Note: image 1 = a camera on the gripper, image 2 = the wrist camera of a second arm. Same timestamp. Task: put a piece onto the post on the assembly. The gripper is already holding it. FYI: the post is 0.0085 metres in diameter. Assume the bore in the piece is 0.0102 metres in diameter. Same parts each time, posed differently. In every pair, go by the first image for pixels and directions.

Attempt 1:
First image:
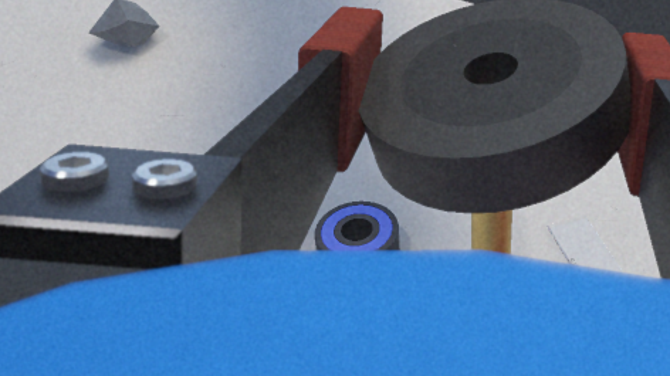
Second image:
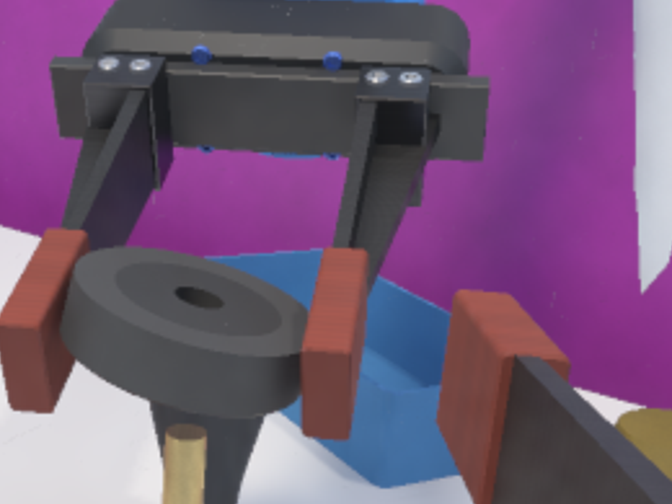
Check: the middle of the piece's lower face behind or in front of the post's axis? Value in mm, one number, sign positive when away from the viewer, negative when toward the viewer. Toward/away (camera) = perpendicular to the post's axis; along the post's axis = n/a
0.2

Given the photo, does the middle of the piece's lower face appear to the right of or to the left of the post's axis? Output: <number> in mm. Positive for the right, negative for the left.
1.8

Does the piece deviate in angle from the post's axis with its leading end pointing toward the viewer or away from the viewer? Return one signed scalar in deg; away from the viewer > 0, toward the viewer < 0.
-1

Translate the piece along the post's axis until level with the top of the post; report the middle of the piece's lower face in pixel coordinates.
[501, 186]

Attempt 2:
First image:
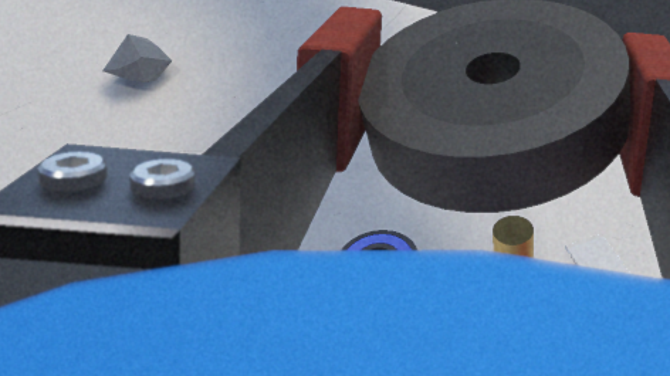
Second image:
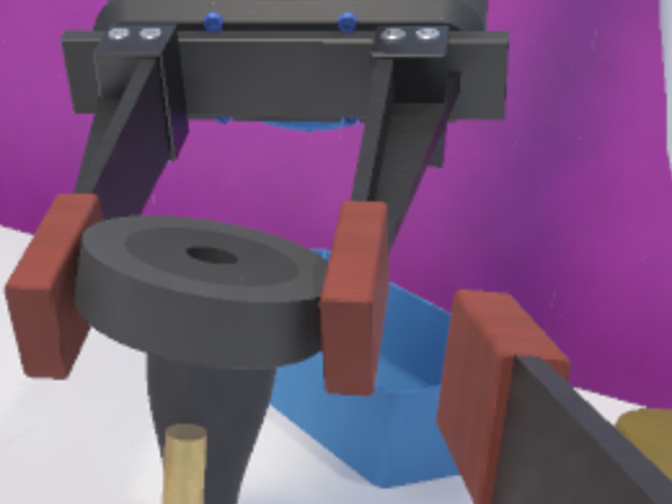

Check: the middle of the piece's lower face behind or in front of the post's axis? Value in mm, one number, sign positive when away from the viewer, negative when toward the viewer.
2.7

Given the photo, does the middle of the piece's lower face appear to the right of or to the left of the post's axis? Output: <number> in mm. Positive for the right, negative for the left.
-2.0

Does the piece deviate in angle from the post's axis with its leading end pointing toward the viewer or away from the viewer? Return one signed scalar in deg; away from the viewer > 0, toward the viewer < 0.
0

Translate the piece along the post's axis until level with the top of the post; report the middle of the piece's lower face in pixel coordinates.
[503, 220]

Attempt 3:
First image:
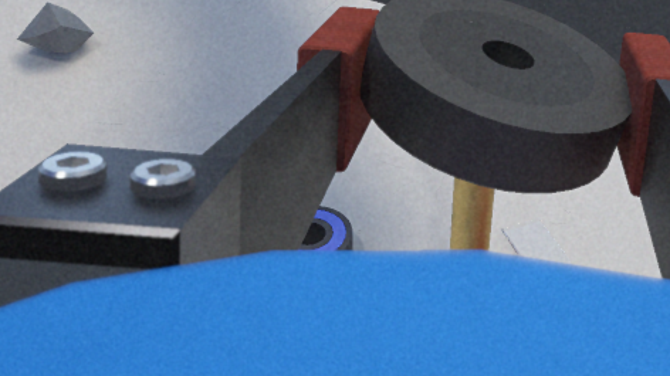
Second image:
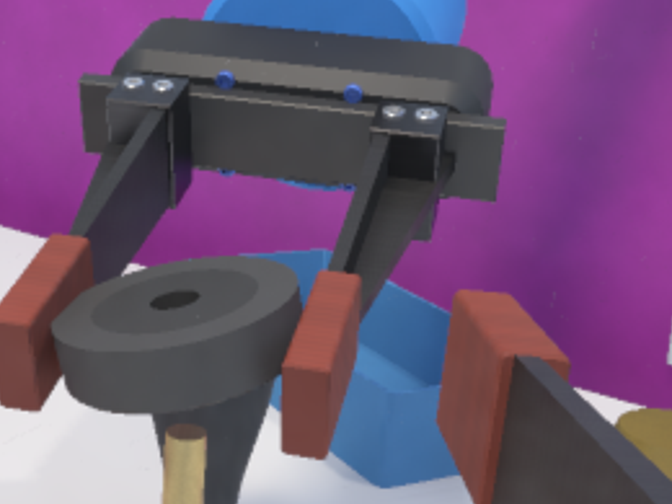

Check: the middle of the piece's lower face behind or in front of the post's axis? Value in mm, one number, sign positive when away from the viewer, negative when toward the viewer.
-2.7

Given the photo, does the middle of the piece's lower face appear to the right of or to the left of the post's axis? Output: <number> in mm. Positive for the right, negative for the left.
1.5

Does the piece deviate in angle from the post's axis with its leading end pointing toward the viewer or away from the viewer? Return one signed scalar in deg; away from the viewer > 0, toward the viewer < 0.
-6

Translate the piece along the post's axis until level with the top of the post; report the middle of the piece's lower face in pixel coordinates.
[482, 173]
